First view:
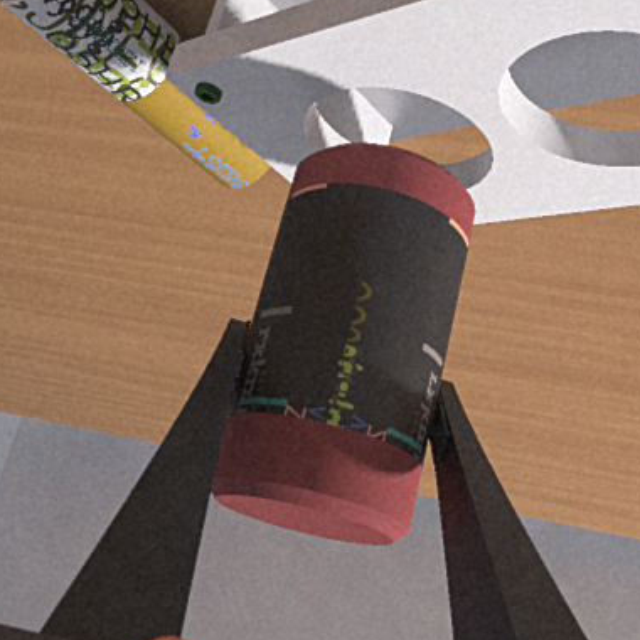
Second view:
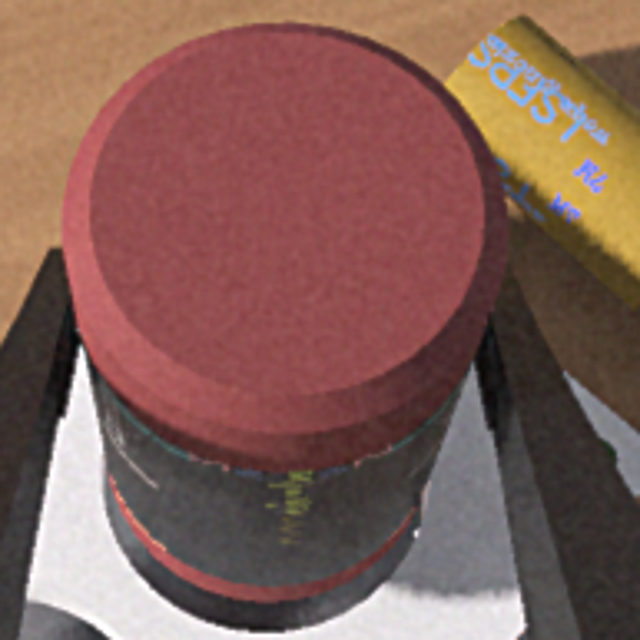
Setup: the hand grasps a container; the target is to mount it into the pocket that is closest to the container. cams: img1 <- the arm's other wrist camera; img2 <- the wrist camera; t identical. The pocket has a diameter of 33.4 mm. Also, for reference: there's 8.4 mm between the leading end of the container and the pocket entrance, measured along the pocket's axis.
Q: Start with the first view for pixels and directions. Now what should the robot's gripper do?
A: It's lined up and straight, so slide it straight in.
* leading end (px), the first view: (386, 187)
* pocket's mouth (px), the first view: (397, 146)
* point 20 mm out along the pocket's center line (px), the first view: (372, 248)
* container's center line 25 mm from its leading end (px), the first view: (353, 321)
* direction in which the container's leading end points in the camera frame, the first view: [0.23, -0.91, 0.34]
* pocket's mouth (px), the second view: (265, 467)
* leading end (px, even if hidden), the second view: (268, 445)
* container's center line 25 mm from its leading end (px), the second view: (274, 361)
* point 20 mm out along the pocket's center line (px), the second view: (269, 408)
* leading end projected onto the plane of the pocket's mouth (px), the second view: (266, 468)
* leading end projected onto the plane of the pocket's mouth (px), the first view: (396, 145)
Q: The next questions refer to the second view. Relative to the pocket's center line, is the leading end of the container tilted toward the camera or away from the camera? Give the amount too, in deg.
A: 0°
